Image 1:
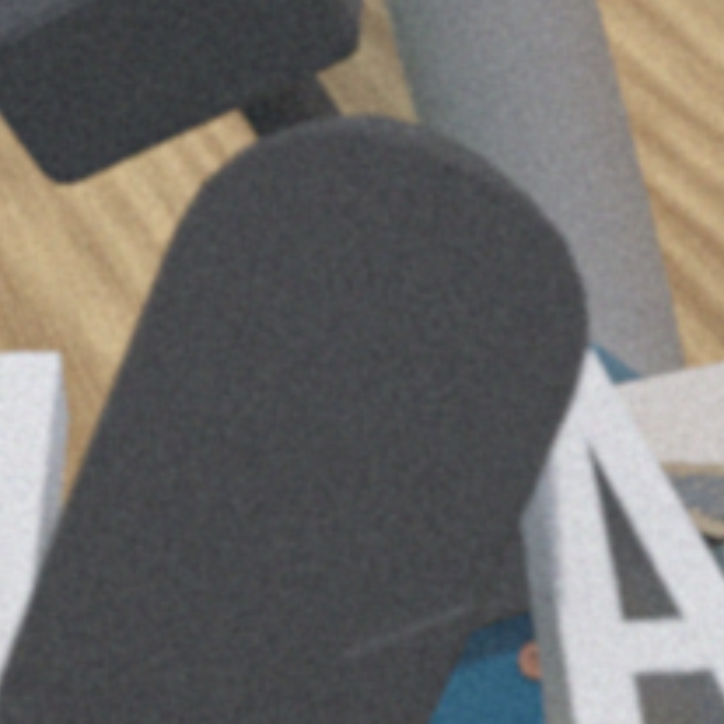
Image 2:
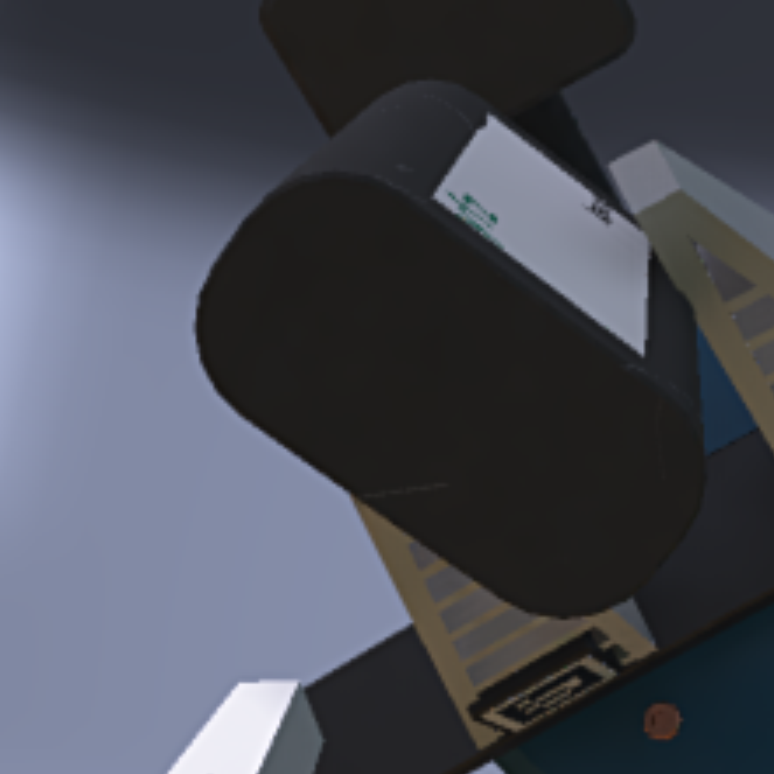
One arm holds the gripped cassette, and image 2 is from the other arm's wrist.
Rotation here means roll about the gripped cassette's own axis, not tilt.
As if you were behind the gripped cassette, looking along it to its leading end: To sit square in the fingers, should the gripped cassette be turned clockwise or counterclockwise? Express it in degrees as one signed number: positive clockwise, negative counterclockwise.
-24
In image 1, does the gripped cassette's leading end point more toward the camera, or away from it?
Away
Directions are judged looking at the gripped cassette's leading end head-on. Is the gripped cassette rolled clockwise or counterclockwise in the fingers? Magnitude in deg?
Counterclockwise, 24°
